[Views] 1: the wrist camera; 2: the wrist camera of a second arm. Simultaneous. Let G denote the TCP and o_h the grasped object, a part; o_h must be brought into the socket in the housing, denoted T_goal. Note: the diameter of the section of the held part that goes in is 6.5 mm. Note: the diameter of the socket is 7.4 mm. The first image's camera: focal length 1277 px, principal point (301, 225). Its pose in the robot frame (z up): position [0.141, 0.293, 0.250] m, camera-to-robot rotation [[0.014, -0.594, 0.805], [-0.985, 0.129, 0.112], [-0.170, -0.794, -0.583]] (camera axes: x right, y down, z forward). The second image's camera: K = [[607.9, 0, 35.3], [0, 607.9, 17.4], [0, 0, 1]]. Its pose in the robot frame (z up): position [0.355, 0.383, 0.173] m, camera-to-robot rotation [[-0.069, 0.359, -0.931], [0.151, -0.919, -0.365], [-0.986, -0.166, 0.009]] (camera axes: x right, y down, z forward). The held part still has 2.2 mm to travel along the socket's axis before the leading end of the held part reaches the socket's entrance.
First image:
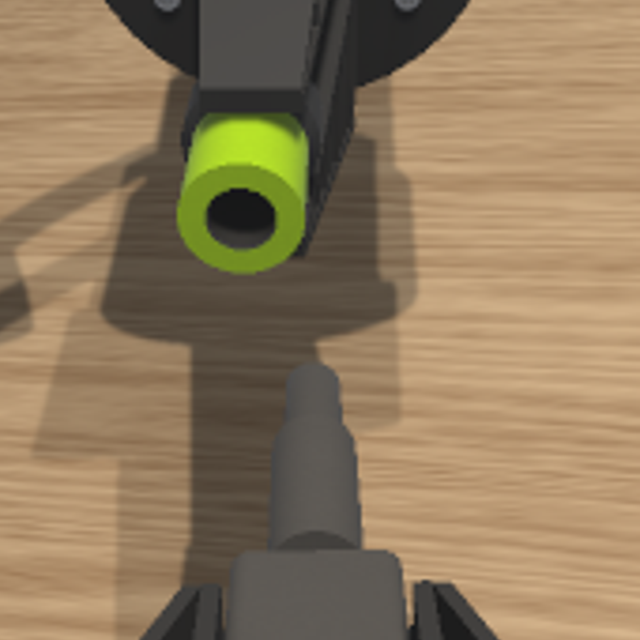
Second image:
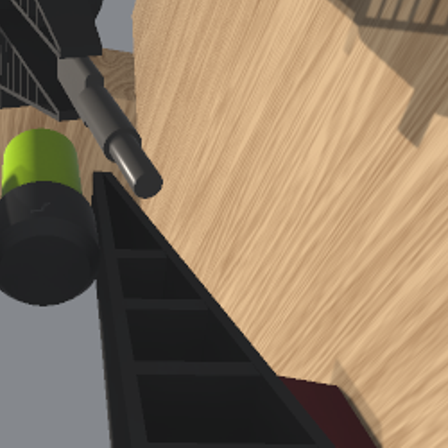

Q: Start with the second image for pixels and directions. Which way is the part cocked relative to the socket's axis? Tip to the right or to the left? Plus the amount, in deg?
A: 11.4° right

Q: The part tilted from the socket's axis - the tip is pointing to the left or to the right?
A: right

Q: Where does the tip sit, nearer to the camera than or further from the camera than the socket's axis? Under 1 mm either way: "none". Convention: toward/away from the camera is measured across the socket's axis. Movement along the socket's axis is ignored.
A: further

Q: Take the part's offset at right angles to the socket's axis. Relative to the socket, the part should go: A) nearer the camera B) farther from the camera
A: A
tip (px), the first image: (313, 385)
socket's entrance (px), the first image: (241, 219)
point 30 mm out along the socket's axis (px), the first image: (218, 391)
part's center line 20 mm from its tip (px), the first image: (314, 475)
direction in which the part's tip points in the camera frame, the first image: [0.00, -0.35, 0.94]
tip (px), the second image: (148, 185)
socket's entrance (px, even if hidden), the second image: (40, 160)
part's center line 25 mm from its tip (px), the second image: (108, 124)
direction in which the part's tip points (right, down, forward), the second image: [0.21, 0.33, -0.92]
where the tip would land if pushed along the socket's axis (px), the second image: (150, 192)
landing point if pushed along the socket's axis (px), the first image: (313, 374)
